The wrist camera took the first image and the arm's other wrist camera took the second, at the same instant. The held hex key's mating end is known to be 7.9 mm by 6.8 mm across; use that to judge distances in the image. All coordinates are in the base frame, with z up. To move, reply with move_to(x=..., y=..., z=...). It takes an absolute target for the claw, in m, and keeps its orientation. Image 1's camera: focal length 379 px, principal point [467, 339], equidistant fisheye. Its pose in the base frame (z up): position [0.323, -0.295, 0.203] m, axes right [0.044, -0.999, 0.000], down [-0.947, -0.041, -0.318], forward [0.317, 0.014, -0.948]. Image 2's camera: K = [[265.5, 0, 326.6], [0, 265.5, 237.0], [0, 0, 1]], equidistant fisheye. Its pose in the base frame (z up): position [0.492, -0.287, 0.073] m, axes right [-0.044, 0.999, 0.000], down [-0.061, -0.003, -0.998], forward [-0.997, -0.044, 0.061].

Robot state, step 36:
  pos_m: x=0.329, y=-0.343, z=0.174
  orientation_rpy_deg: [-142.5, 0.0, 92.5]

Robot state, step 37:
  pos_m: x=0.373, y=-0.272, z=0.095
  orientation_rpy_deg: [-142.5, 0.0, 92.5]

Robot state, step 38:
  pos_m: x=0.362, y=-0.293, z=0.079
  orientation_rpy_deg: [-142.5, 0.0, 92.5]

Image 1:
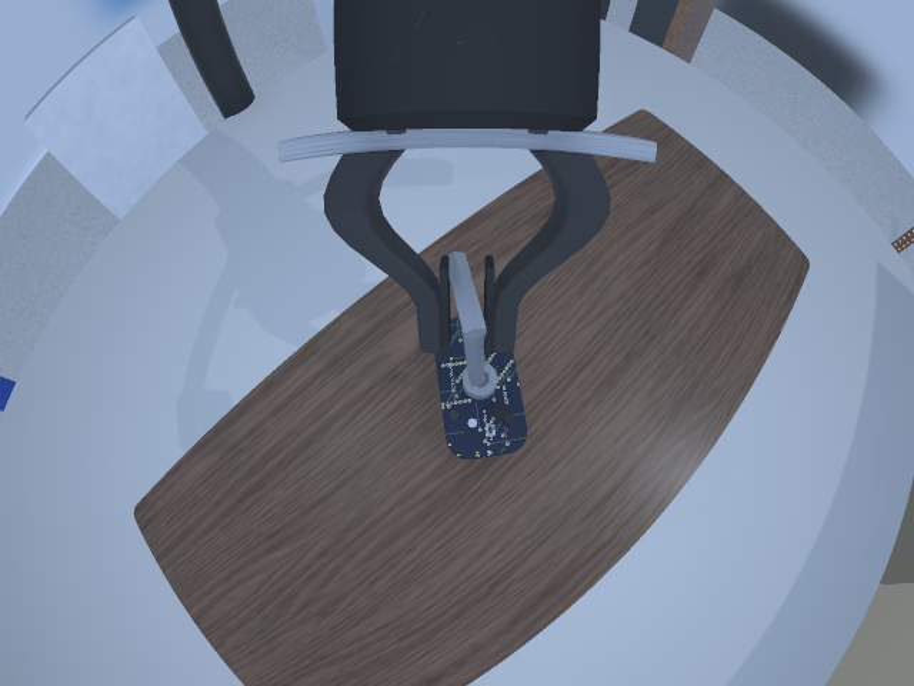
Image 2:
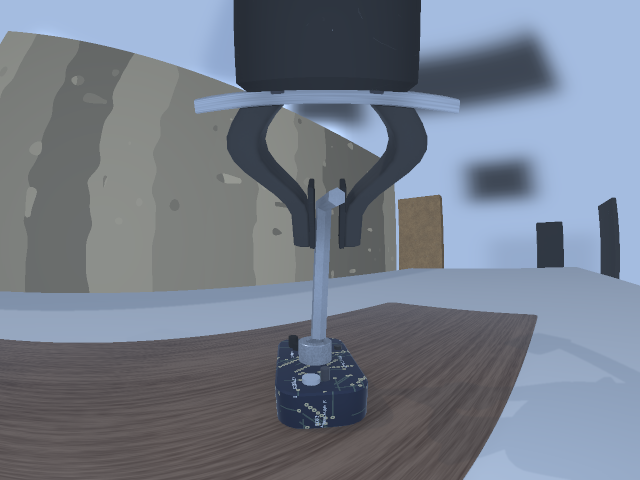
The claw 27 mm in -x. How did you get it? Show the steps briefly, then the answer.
Now at x=0.362, y=-0.293, z=0.079
Move by x=-0.027, y=0.000, z=0.000
x: 0.362 - 0.027 = 0.335
y: -0.293 + 0.000 = -0.293
z: 0.079 + 0.000 = 0.079
Final answer: move_to(x=0.335, y=-0.293, z=0.079)
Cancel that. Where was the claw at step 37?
x=0.373, y=-0.272, z=0.095
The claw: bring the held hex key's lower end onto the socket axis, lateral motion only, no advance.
move_to(x=0.362, y=-0.295, z=0.079)
